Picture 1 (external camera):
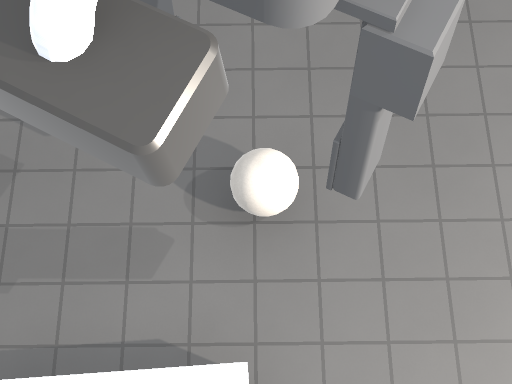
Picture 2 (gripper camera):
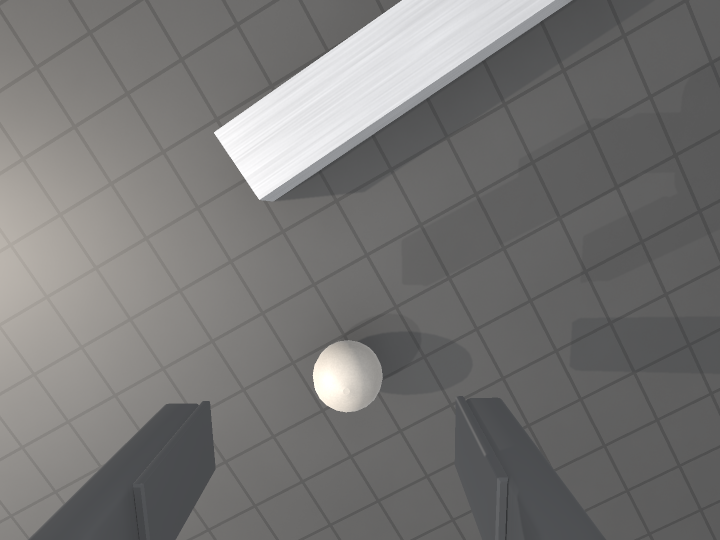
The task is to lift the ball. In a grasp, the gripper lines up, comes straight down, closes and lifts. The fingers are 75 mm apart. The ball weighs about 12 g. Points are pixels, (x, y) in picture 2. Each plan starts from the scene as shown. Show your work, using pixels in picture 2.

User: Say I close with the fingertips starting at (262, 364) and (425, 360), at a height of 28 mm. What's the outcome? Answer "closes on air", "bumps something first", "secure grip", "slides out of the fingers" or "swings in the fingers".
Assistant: Way in: clear.
The fingers overlap it by 6 mm from their tips.
They meet a corner or a slope.
That's too steep for friction to hold.
Answer: slides out of the fingers

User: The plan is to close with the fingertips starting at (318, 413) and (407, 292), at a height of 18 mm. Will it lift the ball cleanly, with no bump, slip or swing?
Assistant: Way in: clear.
The fingers overlap it by 16 mm from their tips.
Width at the pads: 33 mm
Once gripped, the pads press on it about 10° from head-on.
Weight: about 12 g
Center of mass: (347, 375), 1 mm horizontally from the middle of where it's gripped
The pads can hold that.
Answer: Yes

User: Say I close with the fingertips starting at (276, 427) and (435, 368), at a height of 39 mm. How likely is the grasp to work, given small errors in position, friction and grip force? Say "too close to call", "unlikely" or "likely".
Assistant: Way in: clear.
Between the pads: nothing. They close 5 mm short of it.
Answer: unlikely

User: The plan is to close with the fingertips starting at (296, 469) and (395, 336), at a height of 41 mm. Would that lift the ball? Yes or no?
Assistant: Way in: clear.
Between the pads: nothing. They close 7 mm short of it.
Answer: No
